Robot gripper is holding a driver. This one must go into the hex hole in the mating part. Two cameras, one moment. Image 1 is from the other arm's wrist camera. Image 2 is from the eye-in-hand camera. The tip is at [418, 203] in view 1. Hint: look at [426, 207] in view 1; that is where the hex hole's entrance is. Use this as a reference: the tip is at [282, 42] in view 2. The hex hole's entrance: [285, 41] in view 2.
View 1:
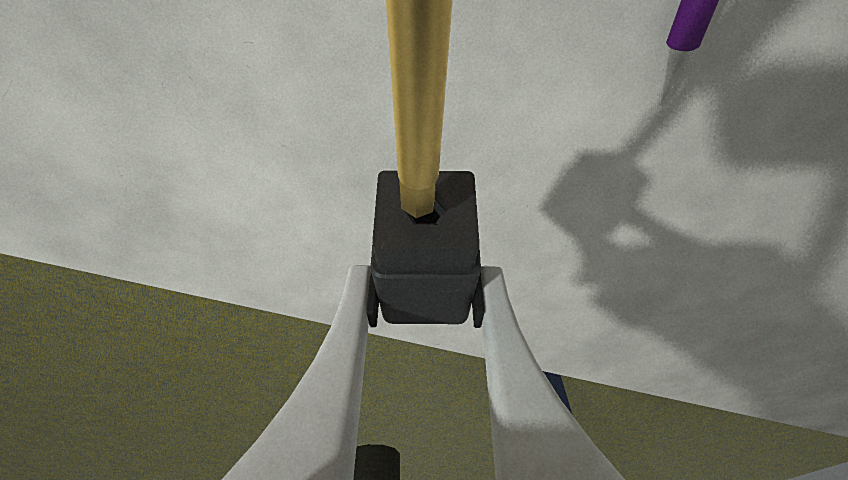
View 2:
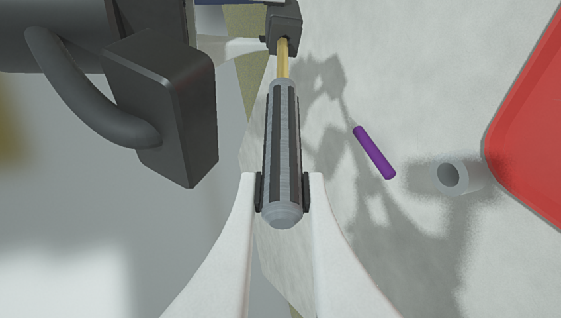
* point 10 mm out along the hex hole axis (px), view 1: [426, 176]
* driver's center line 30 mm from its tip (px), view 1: [418, 80]
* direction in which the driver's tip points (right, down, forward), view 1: [-0.02, 0.45, 0.89]
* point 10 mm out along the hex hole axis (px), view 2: [286, 49]
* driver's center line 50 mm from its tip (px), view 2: [282, 90]
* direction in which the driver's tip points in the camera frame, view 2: [0.01, -0.78, 0.63]
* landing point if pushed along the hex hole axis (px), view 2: [282, 38]
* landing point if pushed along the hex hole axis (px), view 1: [418, 215]
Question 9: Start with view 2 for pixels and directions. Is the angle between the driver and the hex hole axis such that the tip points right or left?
right
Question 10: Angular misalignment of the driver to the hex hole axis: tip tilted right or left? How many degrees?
right, 4 degrees
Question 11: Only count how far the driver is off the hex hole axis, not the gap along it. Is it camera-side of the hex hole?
Yes.
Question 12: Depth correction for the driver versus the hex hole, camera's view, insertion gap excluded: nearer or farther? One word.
farther
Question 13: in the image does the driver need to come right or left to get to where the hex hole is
right
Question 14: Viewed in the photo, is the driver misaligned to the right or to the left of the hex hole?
Left
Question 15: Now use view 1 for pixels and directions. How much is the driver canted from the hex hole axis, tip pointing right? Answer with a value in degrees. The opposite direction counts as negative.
-1
